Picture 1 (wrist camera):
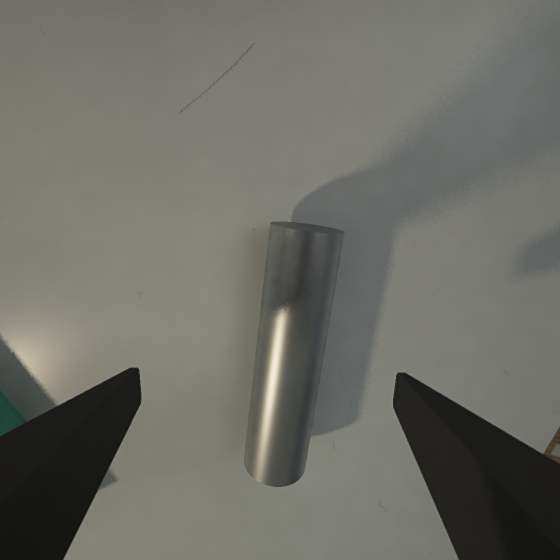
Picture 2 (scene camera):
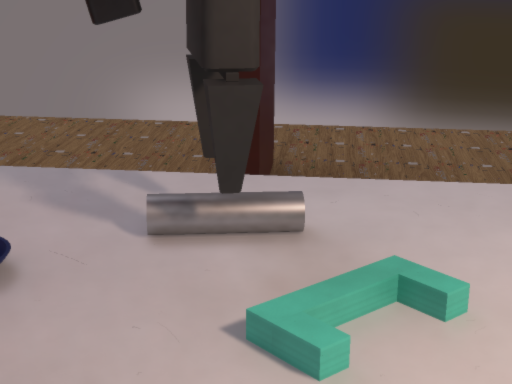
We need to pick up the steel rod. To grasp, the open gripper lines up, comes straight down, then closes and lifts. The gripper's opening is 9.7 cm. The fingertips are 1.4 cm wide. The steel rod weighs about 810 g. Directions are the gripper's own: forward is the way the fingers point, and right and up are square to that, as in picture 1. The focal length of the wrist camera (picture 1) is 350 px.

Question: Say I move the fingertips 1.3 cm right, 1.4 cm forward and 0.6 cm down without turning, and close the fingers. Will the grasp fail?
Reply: Yes

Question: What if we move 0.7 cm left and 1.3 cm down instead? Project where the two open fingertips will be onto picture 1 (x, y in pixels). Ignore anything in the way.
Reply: [124, 412] and [372, 415]

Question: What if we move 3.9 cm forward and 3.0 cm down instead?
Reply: [173, 394] and [362, 397]

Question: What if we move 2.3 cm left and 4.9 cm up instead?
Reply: [62, 255] and [345, 262]
